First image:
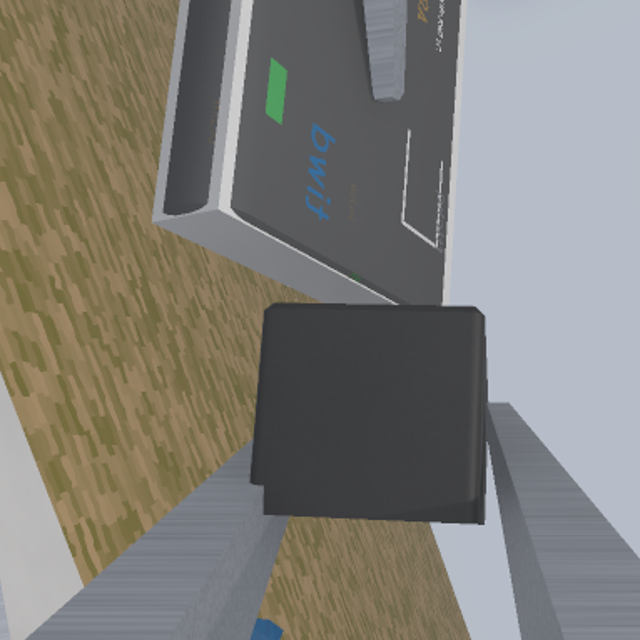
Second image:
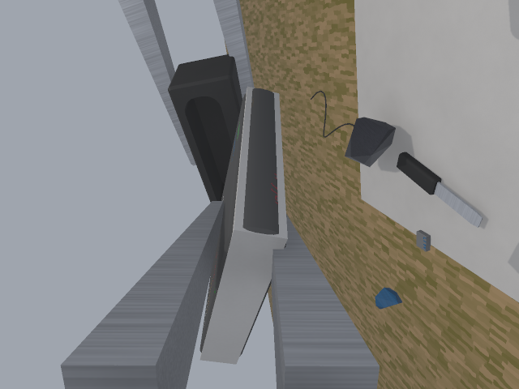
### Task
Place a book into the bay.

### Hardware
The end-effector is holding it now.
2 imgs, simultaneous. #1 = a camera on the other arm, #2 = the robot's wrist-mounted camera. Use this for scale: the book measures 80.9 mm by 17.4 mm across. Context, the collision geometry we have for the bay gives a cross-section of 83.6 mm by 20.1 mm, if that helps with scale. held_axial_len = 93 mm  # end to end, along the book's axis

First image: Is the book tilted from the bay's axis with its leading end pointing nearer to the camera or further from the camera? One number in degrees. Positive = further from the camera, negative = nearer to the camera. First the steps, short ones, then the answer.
Leading end at (326, 287)
50 mm back along its center line: (345, 70)
If it were straight, that would be at (341, 70)
The difference has a component of 0.3 px nearer to the camera
At about 2.67 px/mm, that's 0.3 / 2.67 = 0.1 mm
Its back end leans asin(0.1 / 50) = 0° that way
Answer: 0
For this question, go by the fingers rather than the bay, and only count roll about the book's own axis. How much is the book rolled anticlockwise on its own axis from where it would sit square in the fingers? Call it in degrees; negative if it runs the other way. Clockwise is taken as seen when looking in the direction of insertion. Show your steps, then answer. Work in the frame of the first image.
Across its leading end, its midline runs from (297, 290) to (356, 283)
Square in the fingers, that would run from (293, 288) to (360, 286)
So it's rolled about 12° clockwise
Answer: -12
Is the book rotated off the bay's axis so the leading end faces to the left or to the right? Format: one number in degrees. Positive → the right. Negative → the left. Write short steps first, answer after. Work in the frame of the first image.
Leading end at (326, 287)
50 mm back along its center line: (345, 70)
If it were straight, that would be at (341, 70)
The difference has a component of 4.0 px to the right
At about 4.56 px/mm, that's 4.0 / 4.56 = 0.9 mm
Its back end leans asin(0.9 / 50) = 1° that way, so its leading end points to the left
Answer: -1
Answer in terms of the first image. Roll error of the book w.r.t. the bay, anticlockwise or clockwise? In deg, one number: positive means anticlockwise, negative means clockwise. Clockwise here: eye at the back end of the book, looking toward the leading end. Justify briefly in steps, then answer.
Across its leading end, its midline runs from (297, 290) to (356, 283)
Matched to the bay, that would run from (290, 286) to (362, 288)
So it's rolled about 24° clockwise
Answer: -24
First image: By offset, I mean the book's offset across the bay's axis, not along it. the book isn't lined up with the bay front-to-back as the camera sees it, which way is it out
forward, toward the camera
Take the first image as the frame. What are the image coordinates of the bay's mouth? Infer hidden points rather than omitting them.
(418, 368)
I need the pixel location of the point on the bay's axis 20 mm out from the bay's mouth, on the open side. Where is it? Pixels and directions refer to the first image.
(422, 280)
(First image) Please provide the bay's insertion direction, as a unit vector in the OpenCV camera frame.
[-0.04, 0.99, -0.16]
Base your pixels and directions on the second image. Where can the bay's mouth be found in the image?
(219, 161)
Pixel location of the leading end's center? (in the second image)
(246, 156)
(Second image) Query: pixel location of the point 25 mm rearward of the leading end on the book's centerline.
(244, 185)
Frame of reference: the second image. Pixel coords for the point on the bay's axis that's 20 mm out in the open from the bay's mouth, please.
(216, 181)
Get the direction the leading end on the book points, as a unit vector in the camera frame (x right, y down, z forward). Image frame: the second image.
[0.02, -0.65, 0.76]
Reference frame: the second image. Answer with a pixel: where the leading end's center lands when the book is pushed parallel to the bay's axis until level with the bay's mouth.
(247, 142)
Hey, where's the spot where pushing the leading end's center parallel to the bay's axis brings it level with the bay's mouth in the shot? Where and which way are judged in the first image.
(321, 356)
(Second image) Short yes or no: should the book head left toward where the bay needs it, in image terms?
Yes
